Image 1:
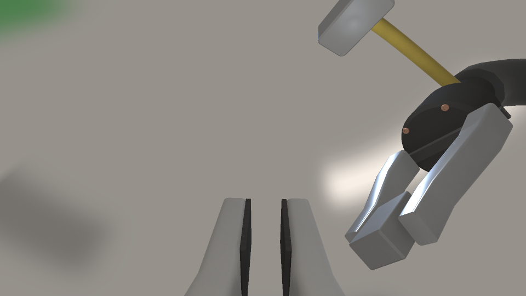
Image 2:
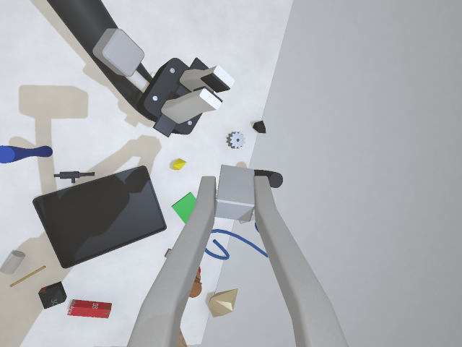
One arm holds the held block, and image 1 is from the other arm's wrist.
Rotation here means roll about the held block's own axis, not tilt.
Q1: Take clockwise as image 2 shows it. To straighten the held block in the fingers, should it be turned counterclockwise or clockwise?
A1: counterclockwise
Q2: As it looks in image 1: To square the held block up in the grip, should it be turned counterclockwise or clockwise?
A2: clockwise
